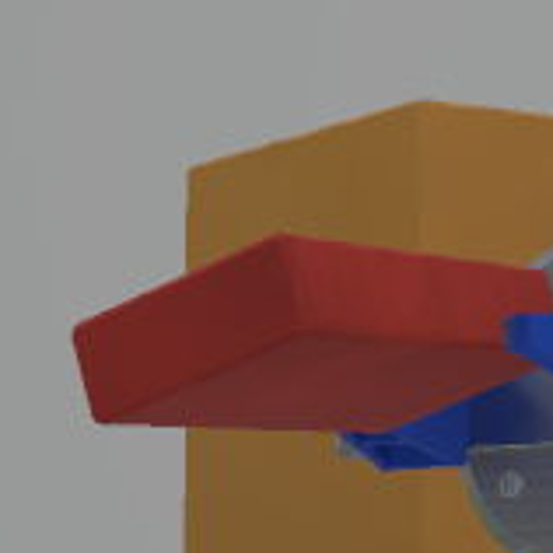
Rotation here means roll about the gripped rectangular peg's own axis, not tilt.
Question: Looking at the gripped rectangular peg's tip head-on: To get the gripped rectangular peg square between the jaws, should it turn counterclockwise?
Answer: no

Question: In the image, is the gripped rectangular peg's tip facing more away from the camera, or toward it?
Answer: toward
